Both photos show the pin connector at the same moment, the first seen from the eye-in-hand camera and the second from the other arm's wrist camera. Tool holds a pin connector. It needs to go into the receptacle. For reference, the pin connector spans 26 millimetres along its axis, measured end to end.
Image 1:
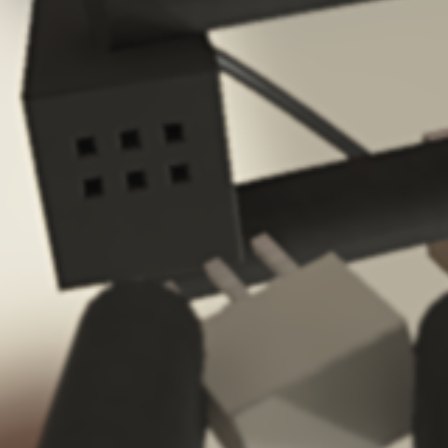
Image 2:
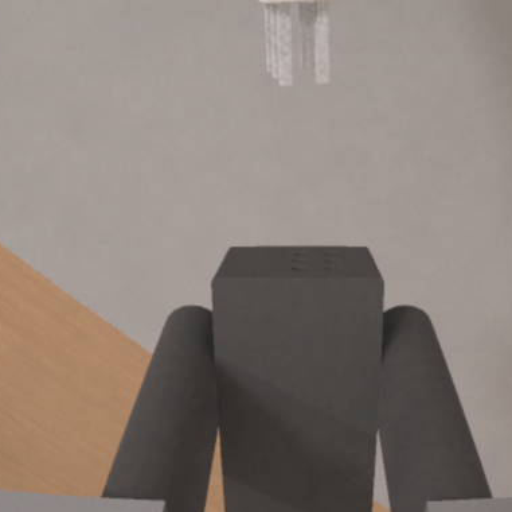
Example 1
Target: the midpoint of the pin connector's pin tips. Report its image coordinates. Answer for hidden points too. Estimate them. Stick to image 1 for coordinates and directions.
(221,288)

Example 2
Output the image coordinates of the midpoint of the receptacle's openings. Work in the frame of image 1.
(132,160)

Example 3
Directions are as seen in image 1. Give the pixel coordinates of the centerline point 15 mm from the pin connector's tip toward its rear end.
(285,359)

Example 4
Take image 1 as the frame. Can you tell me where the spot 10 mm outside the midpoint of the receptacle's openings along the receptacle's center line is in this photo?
(136,194)

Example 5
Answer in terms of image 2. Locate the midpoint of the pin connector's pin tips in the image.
(296,75)

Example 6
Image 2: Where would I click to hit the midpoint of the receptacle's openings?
(316,260)

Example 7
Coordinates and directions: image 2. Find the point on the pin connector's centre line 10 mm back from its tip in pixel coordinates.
(294,7)

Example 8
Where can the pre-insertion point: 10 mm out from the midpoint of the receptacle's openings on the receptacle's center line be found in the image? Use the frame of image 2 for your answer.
(316,198)

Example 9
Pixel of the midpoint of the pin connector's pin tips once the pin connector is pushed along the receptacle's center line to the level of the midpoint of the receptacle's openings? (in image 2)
(296,270)

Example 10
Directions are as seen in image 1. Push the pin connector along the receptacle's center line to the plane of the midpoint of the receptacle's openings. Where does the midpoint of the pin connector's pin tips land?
(195,175)

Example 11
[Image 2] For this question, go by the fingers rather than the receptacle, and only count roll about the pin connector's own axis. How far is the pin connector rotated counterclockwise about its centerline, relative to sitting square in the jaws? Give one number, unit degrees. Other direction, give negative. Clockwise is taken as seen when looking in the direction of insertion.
18

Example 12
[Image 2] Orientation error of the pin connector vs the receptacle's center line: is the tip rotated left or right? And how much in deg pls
1° right

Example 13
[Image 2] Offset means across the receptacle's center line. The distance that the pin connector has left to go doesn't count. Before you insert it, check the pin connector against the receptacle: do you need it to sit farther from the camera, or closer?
Farther

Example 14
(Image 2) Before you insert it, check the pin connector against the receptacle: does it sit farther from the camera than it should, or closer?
Closer

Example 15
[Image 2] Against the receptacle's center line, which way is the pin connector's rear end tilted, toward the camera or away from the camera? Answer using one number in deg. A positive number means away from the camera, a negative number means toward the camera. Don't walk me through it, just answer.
-15

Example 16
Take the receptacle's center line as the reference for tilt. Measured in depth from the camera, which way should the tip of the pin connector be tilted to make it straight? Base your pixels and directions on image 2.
Toward the camera

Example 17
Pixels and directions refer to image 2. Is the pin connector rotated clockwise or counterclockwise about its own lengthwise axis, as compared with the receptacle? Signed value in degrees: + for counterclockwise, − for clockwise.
12

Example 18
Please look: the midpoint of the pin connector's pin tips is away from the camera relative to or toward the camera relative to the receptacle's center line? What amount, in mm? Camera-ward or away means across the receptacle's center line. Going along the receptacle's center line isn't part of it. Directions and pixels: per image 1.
3 mm away

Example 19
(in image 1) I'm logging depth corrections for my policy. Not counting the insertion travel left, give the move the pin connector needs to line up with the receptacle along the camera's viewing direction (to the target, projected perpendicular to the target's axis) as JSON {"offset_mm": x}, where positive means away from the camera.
{"offset_mm": -3}
